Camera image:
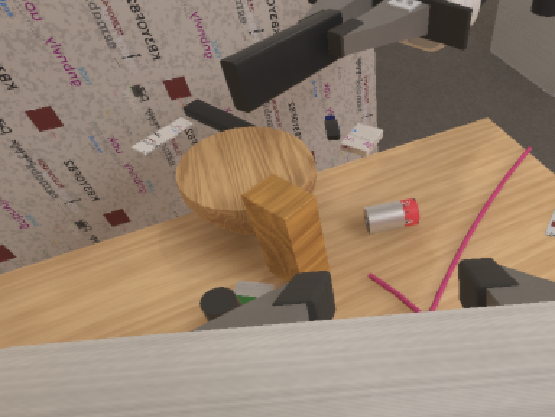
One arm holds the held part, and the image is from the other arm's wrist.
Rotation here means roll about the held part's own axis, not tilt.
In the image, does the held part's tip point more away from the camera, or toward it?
toward
